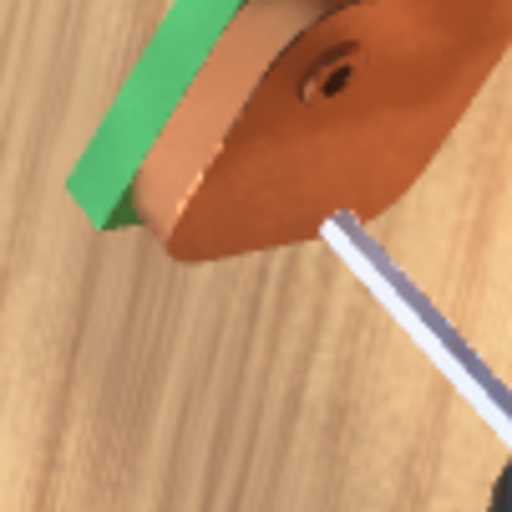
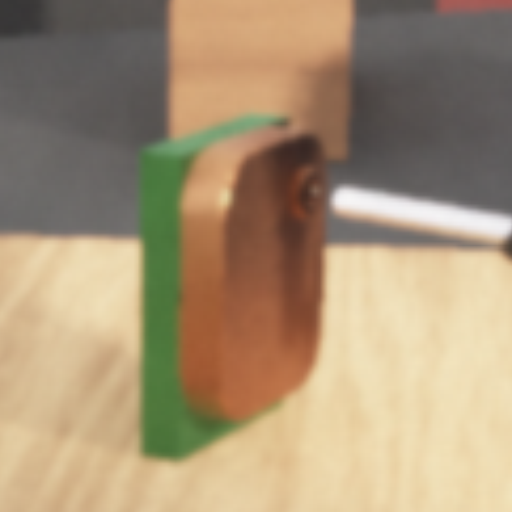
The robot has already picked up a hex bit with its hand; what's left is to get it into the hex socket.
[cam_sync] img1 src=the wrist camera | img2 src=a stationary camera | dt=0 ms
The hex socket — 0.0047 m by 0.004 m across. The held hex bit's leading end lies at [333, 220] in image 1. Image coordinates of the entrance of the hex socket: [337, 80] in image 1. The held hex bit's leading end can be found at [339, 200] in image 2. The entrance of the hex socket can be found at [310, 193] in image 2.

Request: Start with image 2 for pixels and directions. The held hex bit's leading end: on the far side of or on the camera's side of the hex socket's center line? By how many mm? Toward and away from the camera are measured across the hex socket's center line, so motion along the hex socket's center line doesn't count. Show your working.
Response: Image 2: tip at [339, 200], hex socket at [310, 193]
Image 1: tip at [333, 220], hex socket at [337, 80]
Let g be the gap along the axis, d the offset away from image 2's camera, and s the offset downward in image 2
s ≈ 0.7 mm
In image 2 it looks 4.9 mm out along the axis: 0.91 g + 0.42 d = 4.9
In image 1 it looks -10.5 mm across the axis (right is positive): 0.96 d + 0.28 s = -10.5
Solving: g = 10.5 mm, d = -11.1 mm
Final answer: 11.1 mm to the camera's side
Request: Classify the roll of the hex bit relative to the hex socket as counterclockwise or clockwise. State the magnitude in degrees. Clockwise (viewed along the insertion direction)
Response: Hard to tell from this view: somewhere between 24° clockwise and 16° counterclockwise. I'd look again from closer, or from another side.
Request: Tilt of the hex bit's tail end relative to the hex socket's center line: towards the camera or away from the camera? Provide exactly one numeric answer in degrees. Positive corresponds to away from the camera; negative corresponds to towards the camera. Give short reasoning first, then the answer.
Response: If it were straight, the hex bit would be seen about 66° from end-on
It's seen about 66° from end-on
Its tail end leans 66 - 66 = 0°
Final answer: 0
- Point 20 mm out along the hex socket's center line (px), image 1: [449, 204]
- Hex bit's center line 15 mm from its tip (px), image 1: [421, 319]
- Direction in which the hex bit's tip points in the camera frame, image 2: [-0.88, -0.19, 0.44]
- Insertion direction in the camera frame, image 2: [-0.89, -0.13, 0.44]
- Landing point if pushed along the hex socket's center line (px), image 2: [282, 194]
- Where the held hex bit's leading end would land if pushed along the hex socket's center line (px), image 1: [278, 156]
